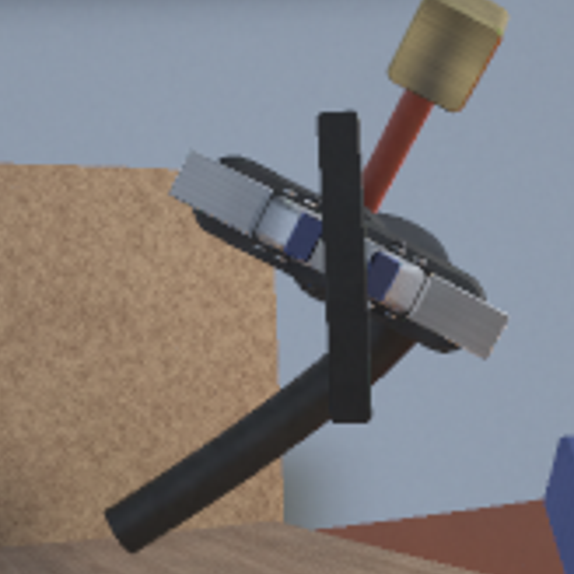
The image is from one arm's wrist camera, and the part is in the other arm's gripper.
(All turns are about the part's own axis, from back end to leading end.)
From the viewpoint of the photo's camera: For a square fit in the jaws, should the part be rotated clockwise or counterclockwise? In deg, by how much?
Clockwise, 30 degrees

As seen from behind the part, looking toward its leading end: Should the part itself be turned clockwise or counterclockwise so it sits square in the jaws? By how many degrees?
Counterclockwise, 30 degrees

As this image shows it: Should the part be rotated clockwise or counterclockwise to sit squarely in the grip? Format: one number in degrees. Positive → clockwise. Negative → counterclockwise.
30

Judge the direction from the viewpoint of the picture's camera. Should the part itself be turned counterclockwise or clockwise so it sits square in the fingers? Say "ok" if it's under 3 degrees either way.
Clockwise
